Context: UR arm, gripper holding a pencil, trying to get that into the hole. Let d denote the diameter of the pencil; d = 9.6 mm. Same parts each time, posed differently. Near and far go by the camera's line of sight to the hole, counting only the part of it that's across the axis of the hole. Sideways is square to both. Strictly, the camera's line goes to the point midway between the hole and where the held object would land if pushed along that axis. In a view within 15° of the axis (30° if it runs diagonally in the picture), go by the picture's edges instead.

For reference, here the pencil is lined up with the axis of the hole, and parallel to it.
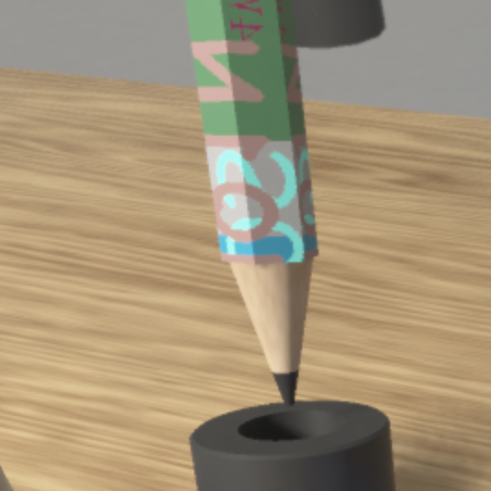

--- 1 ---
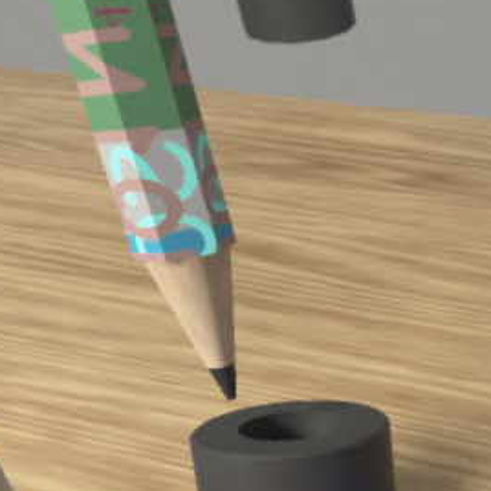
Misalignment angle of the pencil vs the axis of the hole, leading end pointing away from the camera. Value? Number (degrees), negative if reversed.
3
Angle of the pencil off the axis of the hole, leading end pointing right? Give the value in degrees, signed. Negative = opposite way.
8
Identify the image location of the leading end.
(231, 398)

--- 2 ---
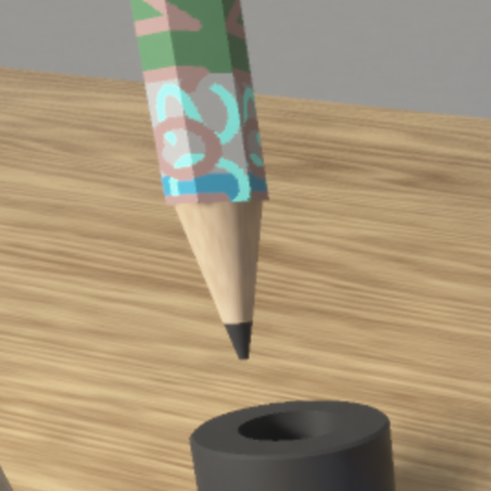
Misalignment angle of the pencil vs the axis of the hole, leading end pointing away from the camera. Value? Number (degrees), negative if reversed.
-4
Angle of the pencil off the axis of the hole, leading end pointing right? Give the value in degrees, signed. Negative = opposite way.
1
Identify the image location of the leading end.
(244, 359)

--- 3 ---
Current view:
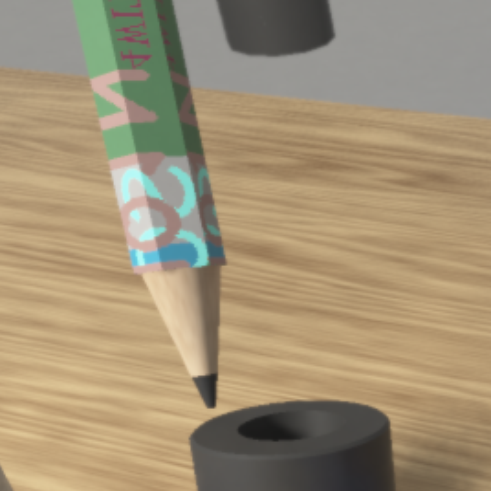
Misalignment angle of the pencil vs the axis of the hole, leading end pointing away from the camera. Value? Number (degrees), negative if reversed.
-9
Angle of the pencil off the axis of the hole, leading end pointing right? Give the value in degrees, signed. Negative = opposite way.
4
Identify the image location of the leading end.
(211, 408)

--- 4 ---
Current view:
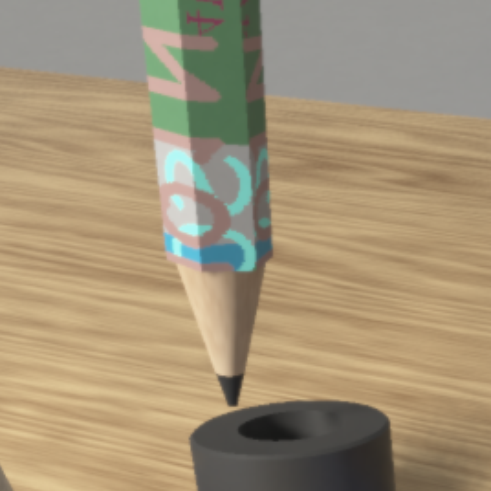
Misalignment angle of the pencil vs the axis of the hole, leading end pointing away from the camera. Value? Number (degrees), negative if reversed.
10
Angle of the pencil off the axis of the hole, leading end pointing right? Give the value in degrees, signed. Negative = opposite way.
-3
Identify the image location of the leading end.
(232, 405)

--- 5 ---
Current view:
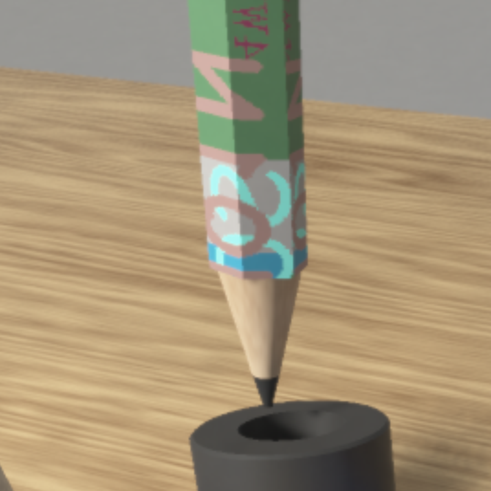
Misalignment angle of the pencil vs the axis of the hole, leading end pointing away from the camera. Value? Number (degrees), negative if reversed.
9
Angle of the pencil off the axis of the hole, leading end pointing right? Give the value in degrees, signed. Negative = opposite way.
-4
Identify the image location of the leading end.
(267, 406)
